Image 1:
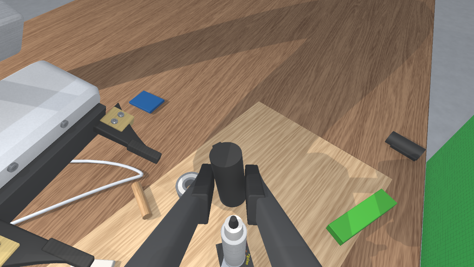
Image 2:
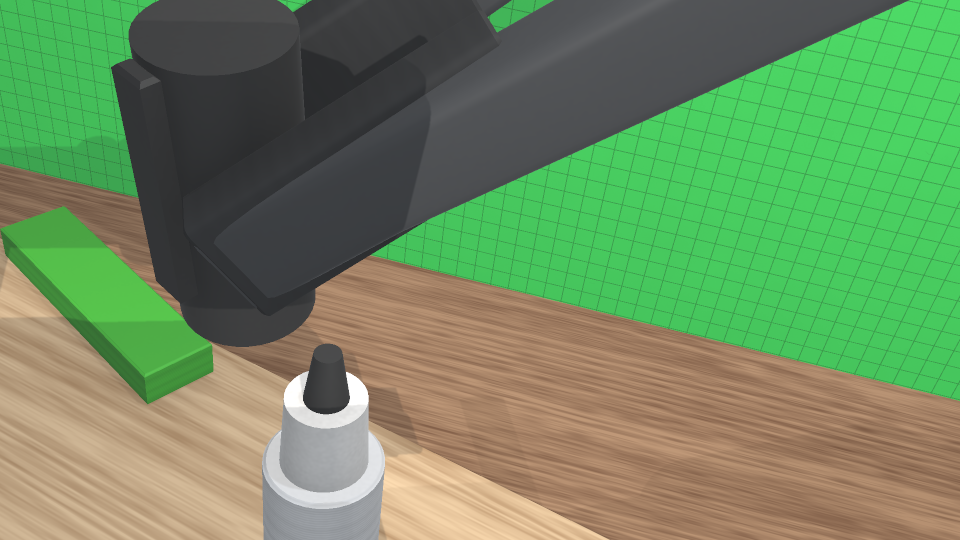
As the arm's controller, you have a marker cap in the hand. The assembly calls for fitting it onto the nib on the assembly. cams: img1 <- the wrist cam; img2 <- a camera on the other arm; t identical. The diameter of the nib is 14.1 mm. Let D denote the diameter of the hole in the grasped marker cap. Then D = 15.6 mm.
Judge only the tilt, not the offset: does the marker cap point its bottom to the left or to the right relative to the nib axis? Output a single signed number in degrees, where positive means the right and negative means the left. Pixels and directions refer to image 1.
5
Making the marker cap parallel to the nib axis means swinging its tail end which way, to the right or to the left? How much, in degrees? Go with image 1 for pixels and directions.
right, 5°
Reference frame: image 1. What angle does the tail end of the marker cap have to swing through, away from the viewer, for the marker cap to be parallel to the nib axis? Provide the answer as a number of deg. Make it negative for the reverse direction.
-4
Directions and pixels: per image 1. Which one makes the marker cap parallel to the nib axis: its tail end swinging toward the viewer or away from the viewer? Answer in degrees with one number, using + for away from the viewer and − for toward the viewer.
-4
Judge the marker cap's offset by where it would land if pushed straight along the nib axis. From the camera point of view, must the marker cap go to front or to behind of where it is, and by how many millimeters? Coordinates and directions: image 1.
To front, 11 mm
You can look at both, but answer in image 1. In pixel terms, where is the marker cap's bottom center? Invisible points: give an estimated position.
[233, 195]
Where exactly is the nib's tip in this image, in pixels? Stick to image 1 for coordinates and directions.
[233, 218]
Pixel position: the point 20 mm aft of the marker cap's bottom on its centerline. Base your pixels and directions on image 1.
[229, 177]
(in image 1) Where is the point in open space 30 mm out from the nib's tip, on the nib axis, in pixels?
[232, 197]
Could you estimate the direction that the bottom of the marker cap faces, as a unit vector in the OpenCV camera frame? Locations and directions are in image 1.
[0.09, 0.71, 0.70]
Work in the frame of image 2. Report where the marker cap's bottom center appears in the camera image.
[248, 299]
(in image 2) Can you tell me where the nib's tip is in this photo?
[328, 353]
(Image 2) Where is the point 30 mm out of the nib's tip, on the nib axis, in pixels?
[334, 181]
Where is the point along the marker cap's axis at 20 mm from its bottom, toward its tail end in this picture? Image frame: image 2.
[234, 184]
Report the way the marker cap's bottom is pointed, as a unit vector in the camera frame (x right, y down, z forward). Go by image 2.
[-0.07, 0.72, 0.69]
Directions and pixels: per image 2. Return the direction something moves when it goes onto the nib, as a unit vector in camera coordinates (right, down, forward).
[-0.12, 0.78, 0.61]
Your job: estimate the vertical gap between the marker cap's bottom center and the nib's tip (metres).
0.012 m
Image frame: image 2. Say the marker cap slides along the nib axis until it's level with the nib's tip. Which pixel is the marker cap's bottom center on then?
[250, 361]
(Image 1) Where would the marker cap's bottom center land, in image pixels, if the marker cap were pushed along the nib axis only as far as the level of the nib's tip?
[233, 202]
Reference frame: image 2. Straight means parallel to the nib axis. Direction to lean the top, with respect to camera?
Away from the camera.
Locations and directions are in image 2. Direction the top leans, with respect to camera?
Toward the camera.
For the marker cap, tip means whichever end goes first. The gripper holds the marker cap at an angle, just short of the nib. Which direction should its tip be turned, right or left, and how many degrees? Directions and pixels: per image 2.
Left, 4 degrees
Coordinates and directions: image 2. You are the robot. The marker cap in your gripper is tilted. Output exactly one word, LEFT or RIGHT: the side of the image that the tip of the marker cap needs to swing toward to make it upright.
LEFT
